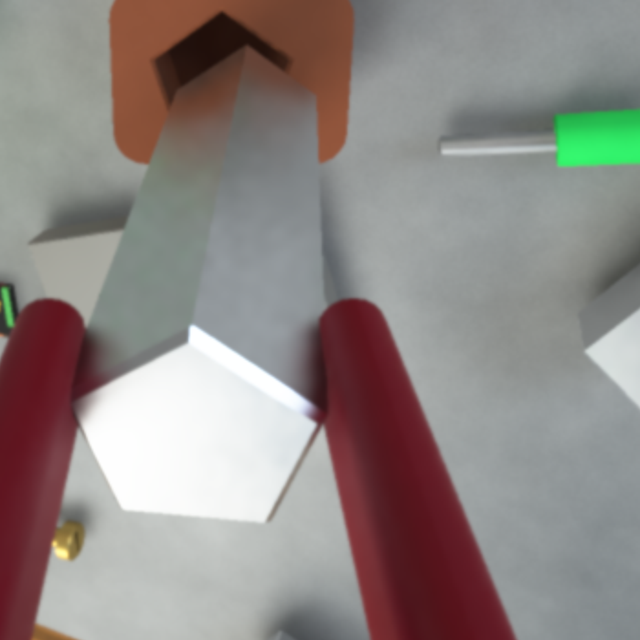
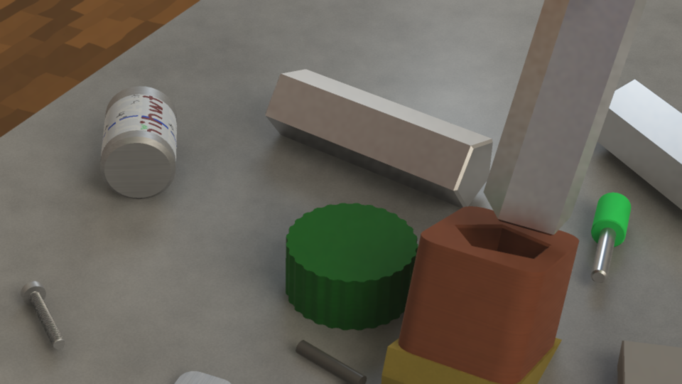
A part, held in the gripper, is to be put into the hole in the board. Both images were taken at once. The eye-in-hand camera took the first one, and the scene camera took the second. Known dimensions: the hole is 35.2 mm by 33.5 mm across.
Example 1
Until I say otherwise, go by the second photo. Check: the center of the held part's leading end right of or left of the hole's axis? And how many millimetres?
Right, 6.1 mm
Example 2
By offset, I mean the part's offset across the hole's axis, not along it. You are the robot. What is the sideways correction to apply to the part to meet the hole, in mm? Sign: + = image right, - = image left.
-6.1 mm
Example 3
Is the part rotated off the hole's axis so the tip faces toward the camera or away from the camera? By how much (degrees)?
Away, 8.2°
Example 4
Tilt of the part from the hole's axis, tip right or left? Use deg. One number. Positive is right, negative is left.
-5.0
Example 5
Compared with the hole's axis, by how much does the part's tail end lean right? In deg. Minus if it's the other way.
5.0
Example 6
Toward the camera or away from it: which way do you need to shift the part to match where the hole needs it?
Toward
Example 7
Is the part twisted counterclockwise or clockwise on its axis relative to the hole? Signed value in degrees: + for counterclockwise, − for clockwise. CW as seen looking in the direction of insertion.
0.0
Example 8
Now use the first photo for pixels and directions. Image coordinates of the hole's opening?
(221, 81)
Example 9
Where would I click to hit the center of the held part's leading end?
(245, 111)
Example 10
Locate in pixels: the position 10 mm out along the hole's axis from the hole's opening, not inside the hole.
(222, 92)
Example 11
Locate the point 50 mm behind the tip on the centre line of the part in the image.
(228, 215)
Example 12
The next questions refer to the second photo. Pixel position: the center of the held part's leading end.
(525, 213)
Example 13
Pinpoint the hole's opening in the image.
(502, 239)
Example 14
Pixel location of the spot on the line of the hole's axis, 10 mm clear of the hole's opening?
(508, 214)
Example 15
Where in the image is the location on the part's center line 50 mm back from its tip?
(566, 92)
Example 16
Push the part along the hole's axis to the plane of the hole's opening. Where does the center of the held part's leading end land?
(519, 239)
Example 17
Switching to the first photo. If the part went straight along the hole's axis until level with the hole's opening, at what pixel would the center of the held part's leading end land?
(243, 99)
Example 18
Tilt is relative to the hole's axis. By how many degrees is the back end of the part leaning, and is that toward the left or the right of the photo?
7.6°, toward the left.
